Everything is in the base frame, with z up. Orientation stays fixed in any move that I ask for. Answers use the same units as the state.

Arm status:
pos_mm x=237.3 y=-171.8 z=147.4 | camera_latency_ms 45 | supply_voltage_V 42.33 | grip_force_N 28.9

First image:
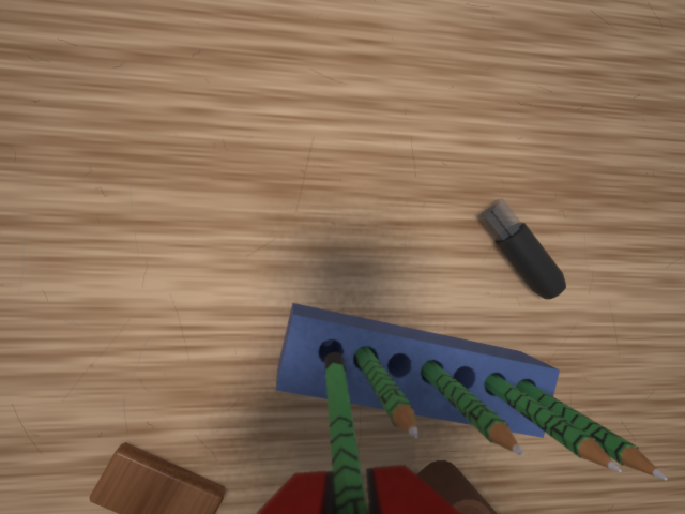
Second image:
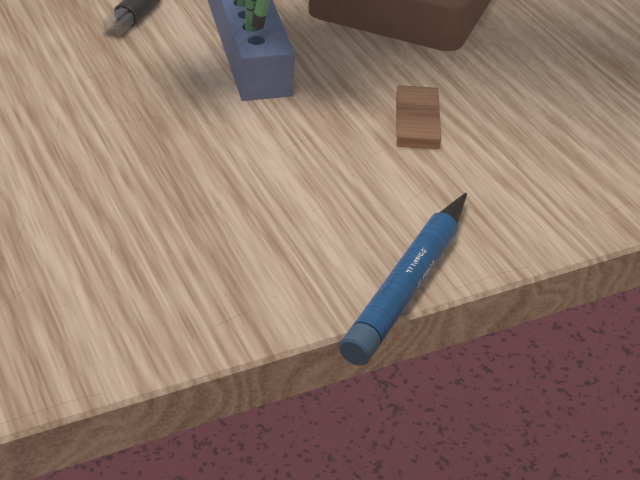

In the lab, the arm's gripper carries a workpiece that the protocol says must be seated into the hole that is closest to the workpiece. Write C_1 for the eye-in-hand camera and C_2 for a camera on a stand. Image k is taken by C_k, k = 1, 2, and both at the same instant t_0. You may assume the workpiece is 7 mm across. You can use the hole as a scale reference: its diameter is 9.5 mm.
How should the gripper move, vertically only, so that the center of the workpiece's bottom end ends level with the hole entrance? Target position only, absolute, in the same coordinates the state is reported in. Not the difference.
x=237.3 y=-171.8 z=139.8
